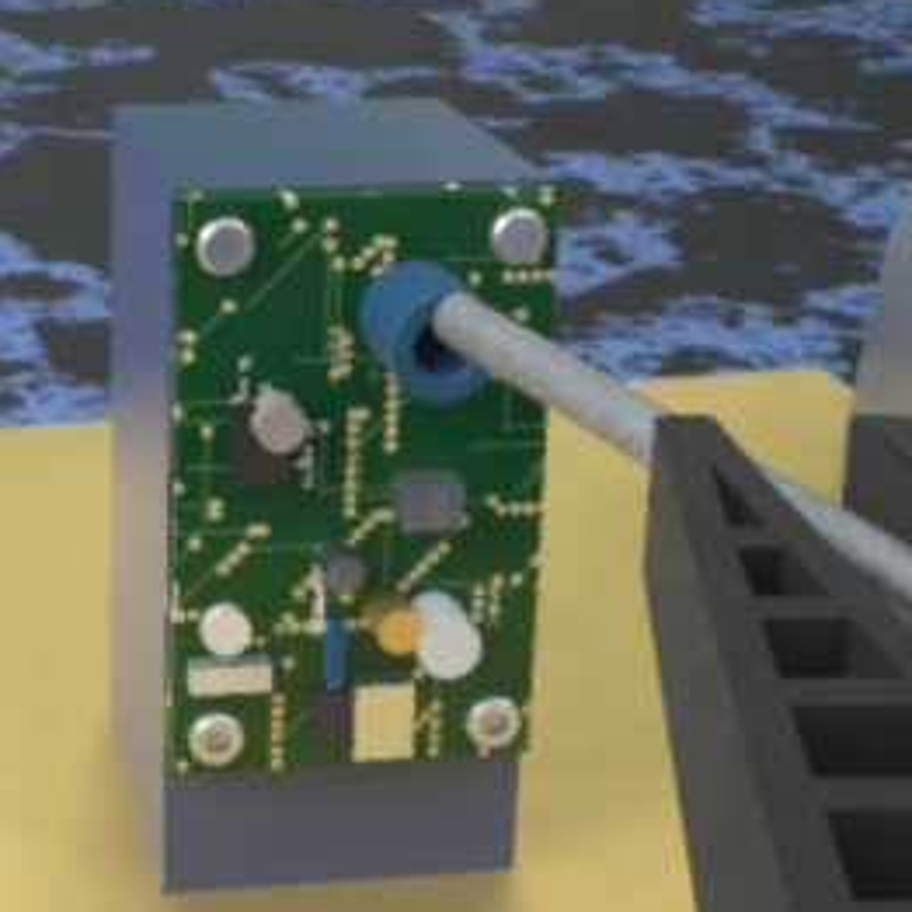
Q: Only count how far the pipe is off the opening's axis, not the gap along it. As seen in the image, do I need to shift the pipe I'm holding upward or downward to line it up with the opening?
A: downward

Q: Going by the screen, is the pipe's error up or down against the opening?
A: The error is up on the screen.

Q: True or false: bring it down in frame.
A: True

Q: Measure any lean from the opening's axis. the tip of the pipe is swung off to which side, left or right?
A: left

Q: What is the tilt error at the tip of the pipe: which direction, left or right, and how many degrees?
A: Left, 11°

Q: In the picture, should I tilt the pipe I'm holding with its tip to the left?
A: No
